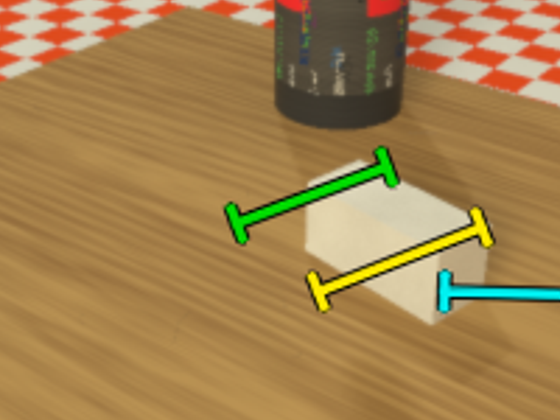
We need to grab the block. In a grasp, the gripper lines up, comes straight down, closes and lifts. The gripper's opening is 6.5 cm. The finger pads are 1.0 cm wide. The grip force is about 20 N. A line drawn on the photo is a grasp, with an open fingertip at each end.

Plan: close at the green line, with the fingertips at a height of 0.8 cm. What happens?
The fingers miss it, and close on air.
